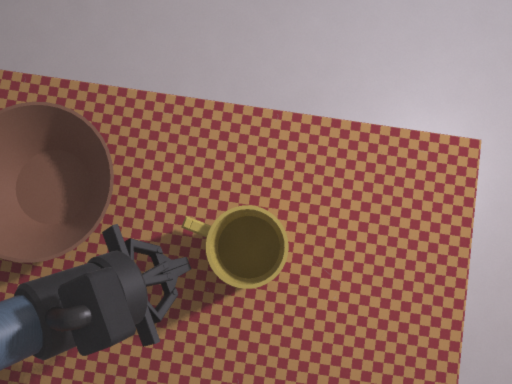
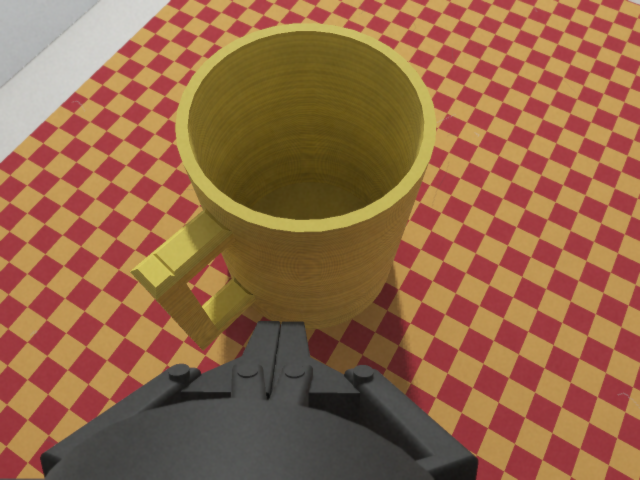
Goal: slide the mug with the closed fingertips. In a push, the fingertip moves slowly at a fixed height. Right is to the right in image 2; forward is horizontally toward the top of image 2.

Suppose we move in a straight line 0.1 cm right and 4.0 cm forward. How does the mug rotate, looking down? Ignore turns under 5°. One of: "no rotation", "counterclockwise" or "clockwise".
no rotation
